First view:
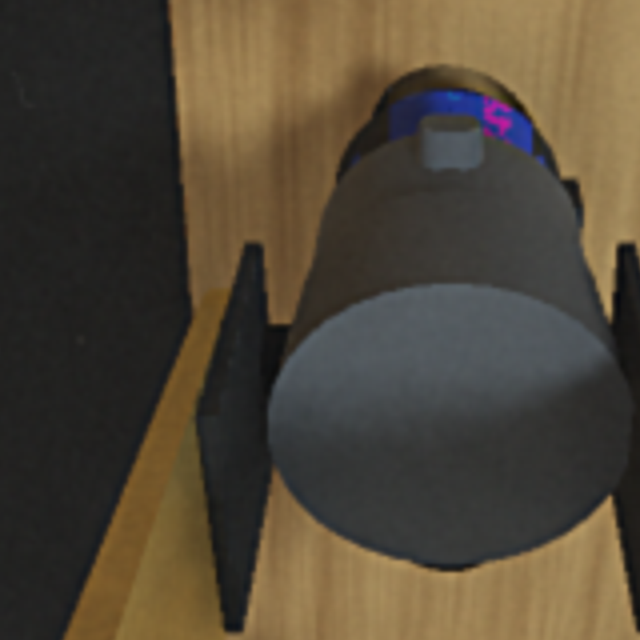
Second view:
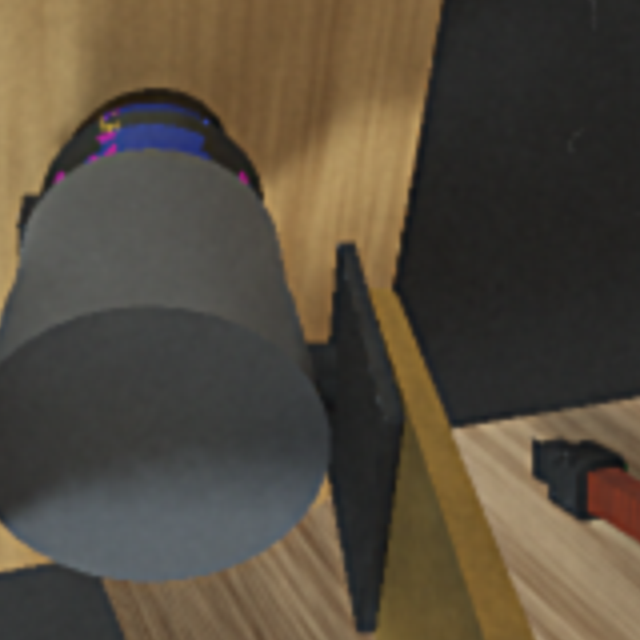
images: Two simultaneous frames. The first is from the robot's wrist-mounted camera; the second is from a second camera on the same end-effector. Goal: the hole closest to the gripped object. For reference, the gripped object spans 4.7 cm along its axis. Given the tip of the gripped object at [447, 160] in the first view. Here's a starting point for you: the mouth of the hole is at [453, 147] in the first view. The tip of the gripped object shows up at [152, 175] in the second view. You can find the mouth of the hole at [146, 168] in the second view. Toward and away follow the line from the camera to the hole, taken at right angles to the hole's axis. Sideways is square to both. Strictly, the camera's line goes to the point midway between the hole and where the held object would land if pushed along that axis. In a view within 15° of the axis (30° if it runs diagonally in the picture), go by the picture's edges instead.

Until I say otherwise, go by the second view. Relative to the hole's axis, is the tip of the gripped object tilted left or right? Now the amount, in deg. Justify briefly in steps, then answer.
Tip at [152, 175]
30 mm back along its center line: [150, 326]
If it were straight, that would be at [233, 321]
The difference has a component of 74.5 px left
At about 10.29 px/mm, that's 74.5 / 10.29 = 7.2 mm
Its back end leans asin(7.2 / 30) = 14° that way, so its tip points right
Answer: 14° right

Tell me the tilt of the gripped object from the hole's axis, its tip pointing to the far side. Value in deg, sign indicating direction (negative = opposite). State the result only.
7
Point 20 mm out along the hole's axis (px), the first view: [405, 230]
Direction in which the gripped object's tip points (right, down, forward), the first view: [0.00, -0.47, 0.88]
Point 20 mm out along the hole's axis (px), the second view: [194, 255]
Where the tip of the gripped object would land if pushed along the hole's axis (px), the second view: [146, 165]
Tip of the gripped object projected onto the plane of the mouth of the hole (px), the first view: [453, 150]
